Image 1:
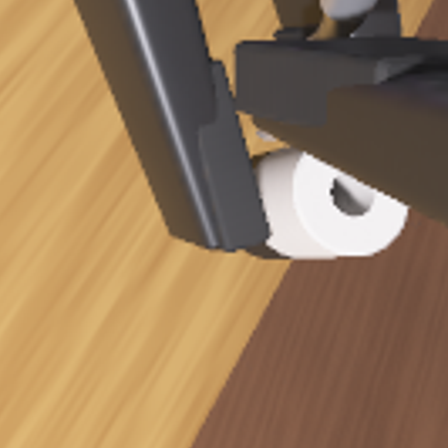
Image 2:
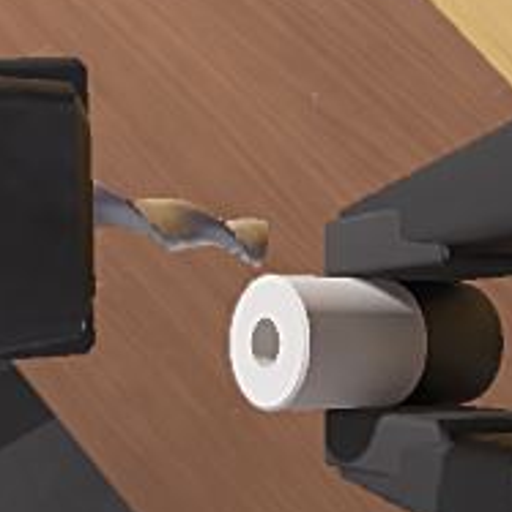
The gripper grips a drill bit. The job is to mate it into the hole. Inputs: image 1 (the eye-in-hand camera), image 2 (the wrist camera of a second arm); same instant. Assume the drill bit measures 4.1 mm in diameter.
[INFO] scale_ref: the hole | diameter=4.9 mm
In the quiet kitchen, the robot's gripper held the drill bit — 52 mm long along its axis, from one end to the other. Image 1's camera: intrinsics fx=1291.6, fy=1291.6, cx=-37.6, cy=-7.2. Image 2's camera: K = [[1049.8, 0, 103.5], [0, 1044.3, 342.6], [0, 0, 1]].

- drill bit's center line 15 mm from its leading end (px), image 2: (130, 216)
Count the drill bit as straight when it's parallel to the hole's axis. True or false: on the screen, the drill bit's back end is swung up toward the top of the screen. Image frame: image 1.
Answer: True
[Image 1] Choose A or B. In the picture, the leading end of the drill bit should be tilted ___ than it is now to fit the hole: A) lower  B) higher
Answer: B
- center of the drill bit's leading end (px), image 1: (276, 130)
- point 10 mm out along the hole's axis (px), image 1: (397, 186)
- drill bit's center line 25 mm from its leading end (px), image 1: (334, 22)
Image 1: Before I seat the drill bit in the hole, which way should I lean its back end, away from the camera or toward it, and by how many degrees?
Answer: Away from the camera, by 6.1 degrees.
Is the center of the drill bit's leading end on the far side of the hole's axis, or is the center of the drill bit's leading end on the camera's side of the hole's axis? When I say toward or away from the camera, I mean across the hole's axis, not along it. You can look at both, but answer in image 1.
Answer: camera's side
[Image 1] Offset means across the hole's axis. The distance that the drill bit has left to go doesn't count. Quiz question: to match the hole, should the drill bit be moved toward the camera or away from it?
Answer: Away from it
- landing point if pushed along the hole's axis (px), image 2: (320, 247)
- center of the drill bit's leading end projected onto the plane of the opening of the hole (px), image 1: (253, 137)
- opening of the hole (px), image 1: (352, 193)
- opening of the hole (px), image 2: (265, 343)
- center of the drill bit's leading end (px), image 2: (259, 244)
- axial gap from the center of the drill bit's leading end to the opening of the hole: 6.4 mm
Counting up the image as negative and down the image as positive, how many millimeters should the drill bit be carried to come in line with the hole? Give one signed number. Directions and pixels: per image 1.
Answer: +7.8 mm
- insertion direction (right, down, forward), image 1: [-0.14, 0.22, 0.97]
